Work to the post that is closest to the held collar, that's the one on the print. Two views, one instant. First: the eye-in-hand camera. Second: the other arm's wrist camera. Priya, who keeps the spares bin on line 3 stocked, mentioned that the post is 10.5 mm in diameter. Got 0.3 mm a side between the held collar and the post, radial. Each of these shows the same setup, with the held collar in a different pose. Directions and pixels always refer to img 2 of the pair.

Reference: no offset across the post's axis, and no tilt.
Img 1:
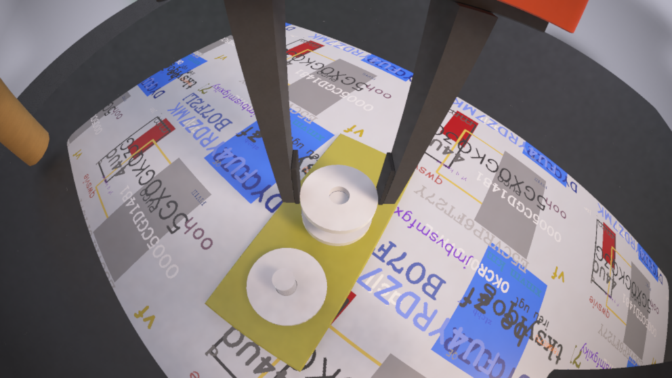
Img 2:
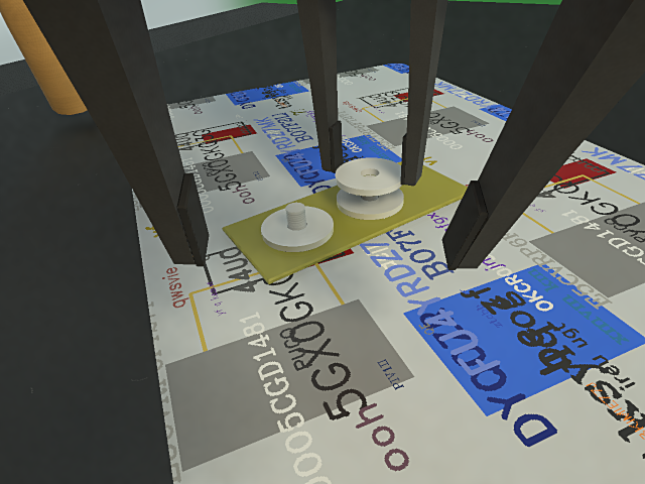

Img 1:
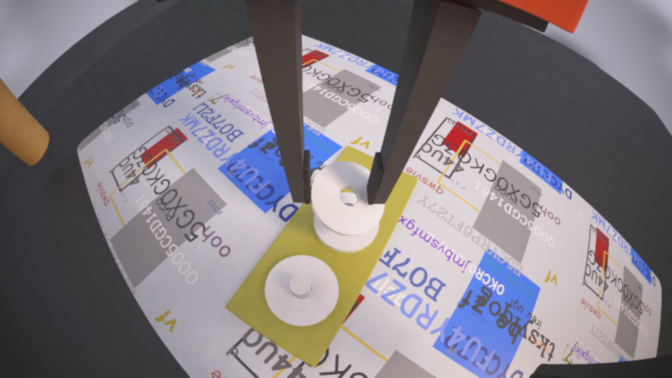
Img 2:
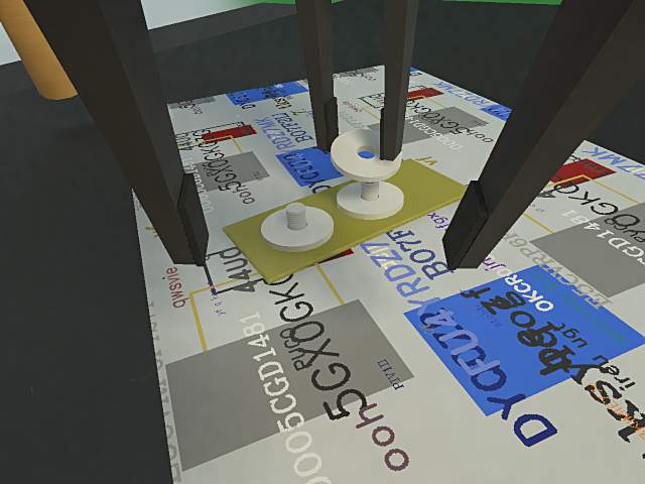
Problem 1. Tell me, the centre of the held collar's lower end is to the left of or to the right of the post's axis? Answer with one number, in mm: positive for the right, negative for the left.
-2.4
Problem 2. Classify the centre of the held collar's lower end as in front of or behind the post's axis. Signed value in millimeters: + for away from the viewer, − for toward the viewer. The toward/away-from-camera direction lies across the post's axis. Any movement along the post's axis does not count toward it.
0.2
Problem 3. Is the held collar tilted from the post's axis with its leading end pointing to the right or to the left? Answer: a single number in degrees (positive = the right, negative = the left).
-7
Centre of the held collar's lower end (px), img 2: [365, 157]
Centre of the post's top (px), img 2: [369, 179]
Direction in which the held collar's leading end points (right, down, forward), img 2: [-0.05, 0.61, 0.79]
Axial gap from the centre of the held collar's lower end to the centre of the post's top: 14.0 mm

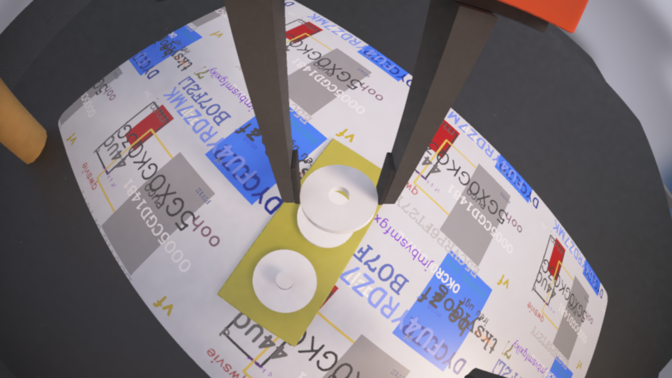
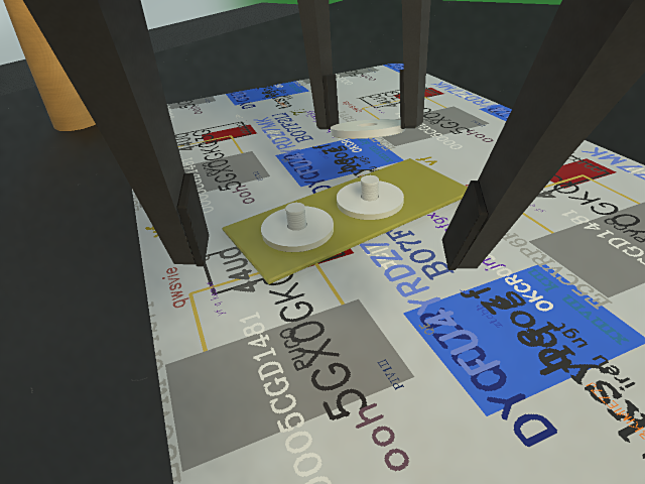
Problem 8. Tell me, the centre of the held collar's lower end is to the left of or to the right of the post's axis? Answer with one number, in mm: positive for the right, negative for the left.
-1.1
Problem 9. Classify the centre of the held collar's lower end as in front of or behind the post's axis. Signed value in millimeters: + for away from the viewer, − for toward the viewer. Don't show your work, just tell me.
-1.6
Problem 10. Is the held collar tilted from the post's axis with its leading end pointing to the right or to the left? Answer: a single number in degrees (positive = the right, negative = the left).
2
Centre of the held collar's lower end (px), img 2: [367, 132]
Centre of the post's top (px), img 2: [369, 179]
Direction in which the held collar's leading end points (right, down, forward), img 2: [0.08, 0.92, 0.37]
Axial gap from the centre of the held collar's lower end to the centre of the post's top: 30.1 mm

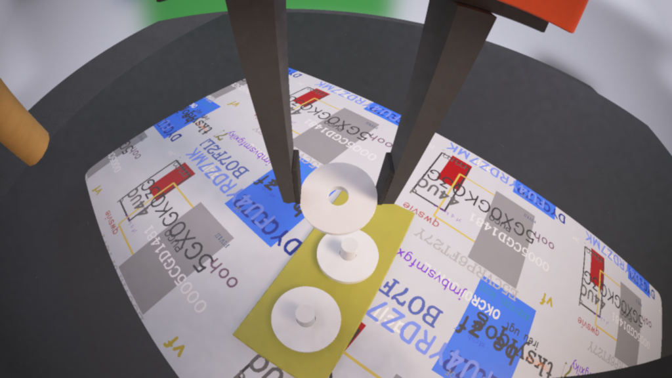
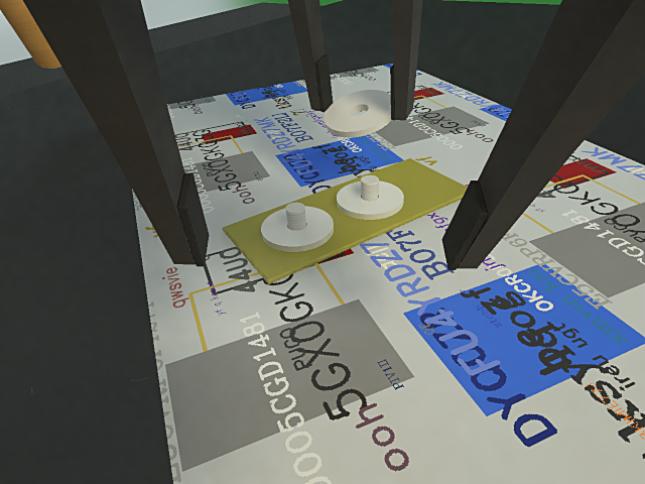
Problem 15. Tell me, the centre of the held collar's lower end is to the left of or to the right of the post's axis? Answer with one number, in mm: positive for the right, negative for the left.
-5.2
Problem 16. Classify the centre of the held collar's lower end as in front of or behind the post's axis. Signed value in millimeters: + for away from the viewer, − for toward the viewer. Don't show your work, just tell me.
11.2
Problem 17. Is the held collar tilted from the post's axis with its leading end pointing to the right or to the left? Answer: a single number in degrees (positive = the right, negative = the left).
11
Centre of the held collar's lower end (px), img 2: [360, 116]
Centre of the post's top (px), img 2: [369, 179]
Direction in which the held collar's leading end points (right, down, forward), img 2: [0.26, 0.66, 0.71]
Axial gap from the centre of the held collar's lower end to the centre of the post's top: 34.7 mm

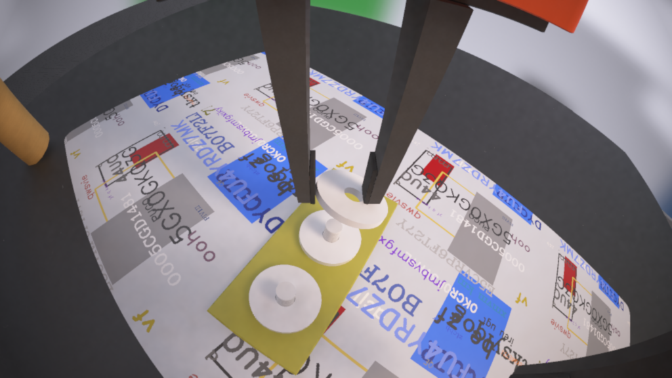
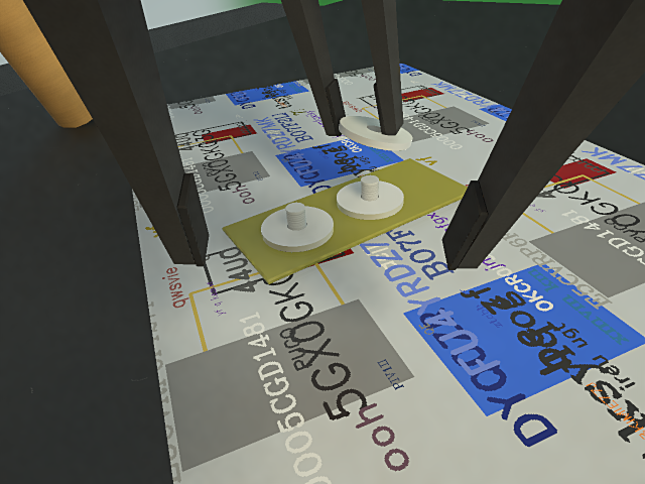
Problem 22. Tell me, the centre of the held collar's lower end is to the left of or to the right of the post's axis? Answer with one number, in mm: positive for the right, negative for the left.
2.6
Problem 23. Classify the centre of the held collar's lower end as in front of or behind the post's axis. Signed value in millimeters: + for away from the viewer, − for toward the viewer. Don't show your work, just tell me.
-2.7
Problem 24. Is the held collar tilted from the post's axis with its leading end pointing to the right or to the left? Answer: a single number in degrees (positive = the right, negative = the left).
-15
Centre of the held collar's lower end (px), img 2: [374, 136]
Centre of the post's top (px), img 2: [369, 179]
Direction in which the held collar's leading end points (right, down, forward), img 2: [-0.20, 0.83, 0.52]
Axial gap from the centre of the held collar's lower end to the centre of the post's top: 28.2 mm
